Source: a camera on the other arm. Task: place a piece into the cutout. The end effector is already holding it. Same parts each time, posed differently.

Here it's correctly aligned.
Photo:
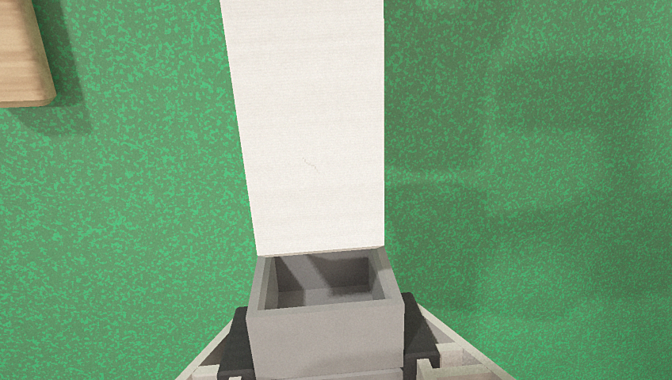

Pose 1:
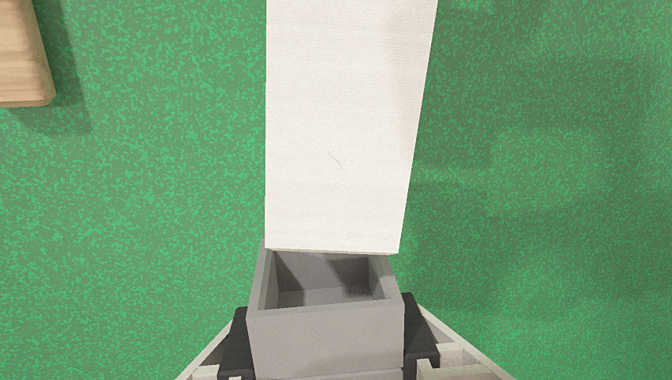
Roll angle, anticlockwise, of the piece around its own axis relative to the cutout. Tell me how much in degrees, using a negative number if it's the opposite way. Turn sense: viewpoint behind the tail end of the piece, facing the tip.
-2
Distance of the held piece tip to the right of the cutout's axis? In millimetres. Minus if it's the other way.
2.0
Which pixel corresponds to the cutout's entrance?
(322, 266)

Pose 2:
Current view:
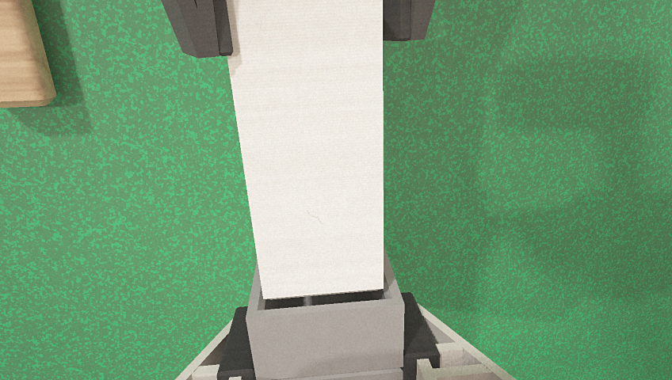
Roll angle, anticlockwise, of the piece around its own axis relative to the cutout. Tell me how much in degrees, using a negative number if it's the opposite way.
0
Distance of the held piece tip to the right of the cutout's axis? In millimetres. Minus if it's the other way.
-0.1
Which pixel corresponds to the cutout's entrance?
(322, 266)

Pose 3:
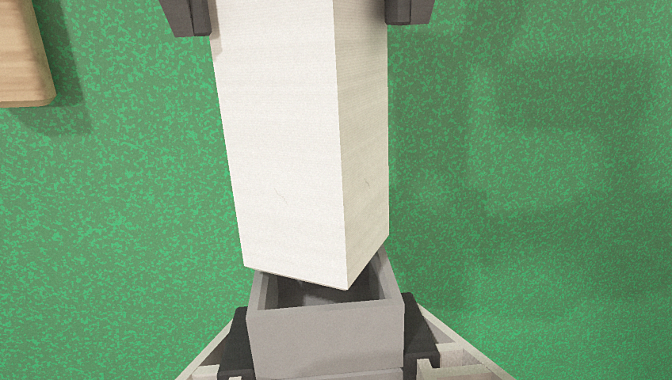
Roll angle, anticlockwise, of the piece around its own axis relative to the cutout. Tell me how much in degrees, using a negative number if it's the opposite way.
-30
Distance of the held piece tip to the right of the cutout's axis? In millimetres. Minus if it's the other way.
-0.1
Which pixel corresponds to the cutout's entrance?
(322, 266)

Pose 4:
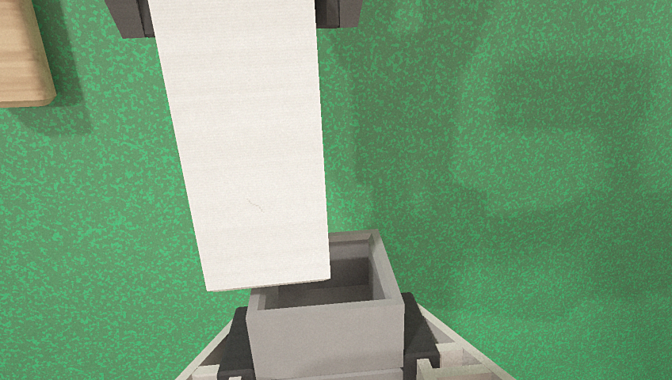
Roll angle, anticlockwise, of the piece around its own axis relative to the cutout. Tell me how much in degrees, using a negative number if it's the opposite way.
2
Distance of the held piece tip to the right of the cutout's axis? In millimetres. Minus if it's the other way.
-9.9
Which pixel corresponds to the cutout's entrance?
(322, 266)
